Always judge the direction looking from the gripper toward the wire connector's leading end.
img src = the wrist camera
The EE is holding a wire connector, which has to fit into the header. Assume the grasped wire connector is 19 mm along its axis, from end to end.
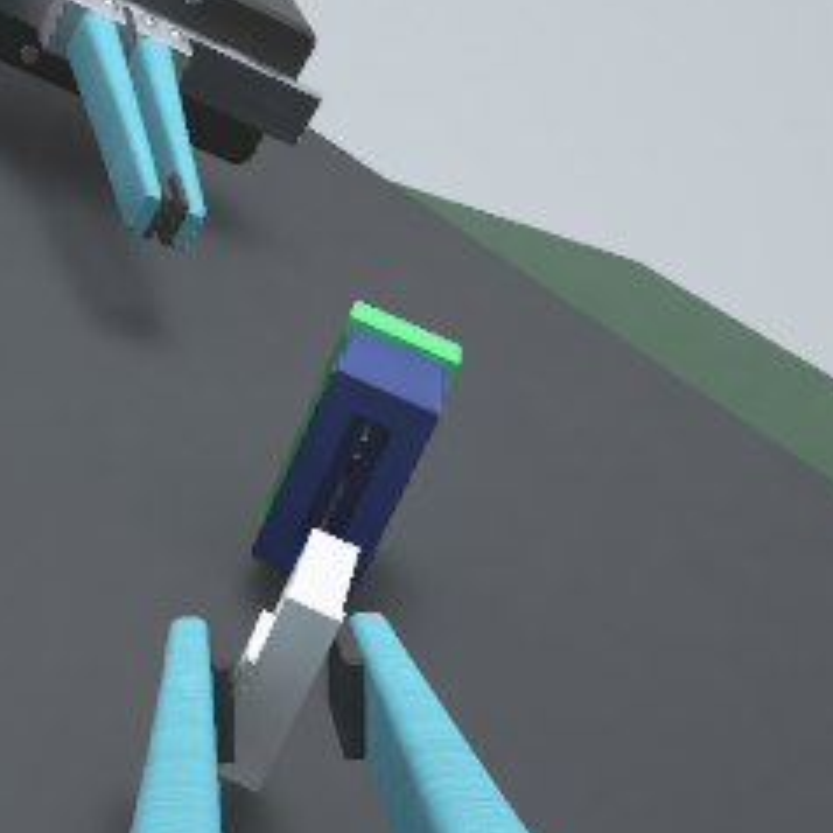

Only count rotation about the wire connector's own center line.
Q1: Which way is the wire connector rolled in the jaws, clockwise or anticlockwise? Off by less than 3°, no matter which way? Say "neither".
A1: Clockwise
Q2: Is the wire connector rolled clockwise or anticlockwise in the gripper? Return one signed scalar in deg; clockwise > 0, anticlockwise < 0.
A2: 23
